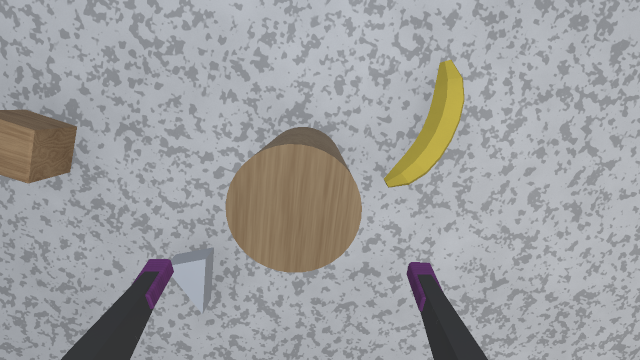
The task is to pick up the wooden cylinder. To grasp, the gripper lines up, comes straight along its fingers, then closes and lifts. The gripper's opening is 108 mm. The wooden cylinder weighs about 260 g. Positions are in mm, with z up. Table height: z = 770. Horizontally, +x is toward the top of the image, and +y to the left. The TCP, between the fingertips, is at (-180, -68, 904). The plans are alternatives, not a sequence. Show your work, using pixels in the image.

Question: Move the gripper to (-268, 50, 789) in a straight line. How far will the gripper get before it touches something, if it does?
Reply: Path of the gripper's tip: (291, 266) to (172, 288)
Height above the table: 134 mm to 19 mm
Nothing is in the way.
Answer: All the way

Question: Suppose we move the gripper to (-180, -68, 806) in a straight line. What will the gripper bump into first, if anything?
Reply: Path of the gripper's tip: (291, 266) to (301, 200)
Height above the table: 134 mm to 36 mm
Nothing is in the way.
Answer: Nothing

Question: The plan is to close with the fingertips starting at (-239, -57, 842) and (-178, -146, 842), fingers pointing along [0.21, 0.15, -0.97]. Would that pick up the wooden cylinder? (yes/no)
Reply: Open fingertips: (283, 294) and (415, 213)
Their height above the table: 72 mm
Way in: clear.
Between the pads: nothing. They close 22 mm to the side of it.
Answer: no

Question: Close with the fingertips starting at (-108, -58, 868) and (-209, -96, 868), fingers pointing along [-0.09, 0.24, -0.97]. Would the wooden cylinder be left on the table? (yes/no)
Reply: Open fingertips: (273, 105) and (341, 277)
Their height above the table: 98 mm
Way in: clear.
The fingers overlap it by 20 mm from their tips.
Width at the pads: 66 mm
Once gripped, the pads press on it about 10° from head-on.
Weight: about 260 g
Center of mass: (299, 182)
The pads can hold that.
Answer: no

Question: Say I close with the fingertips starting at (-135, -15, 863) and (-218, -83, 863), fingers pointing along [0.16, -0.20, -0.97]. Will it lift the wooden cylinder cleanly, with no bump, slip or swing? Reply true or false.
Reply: Open fingertips: (198, 154) and (320, 286)
Their height above the table: 93 mm
Way in: clear.
The fingers overlap it by 24 mm from their tips.
They meet a corner or a slope.
That's too steep for friction to hold.
Answer: false
